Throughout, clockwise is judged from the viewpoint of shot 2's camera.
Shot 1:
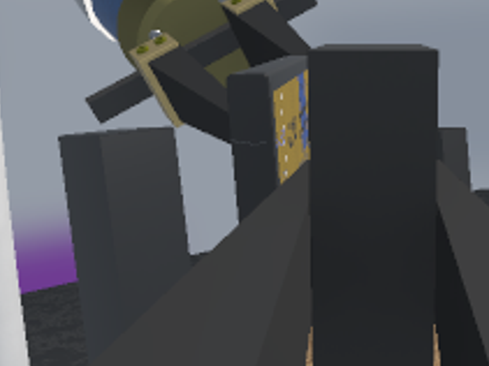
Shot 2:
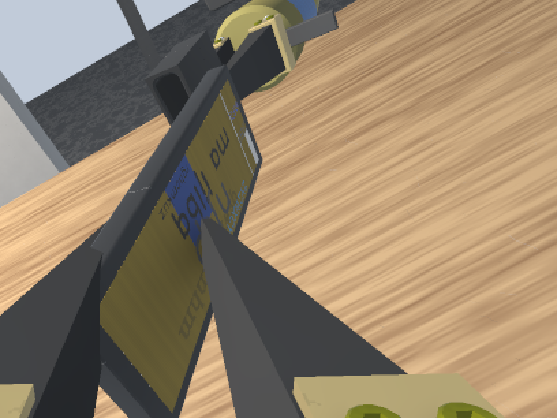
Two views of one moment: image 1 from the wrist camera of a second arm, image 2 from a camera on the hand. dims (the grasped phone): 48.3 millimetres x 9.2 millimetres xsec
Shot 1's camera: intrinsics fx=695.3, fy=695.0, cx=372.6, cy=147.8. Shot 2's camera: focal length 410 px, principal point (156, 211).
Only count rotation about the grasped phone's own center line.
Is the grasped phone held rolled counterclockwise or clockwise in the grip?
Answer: Counterclockwise
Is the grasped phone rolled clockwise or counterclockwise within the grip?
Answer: Counterclockwise
